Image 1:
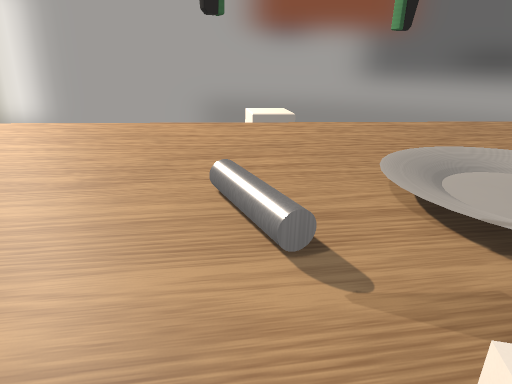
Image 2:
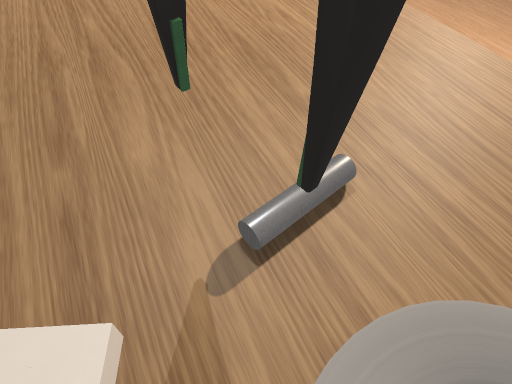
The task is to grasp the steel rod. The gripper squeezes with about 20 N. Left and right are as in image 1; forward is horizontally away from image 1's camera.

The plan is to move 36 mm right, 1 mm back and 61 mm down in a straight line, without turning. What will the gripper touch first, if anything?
Nothing
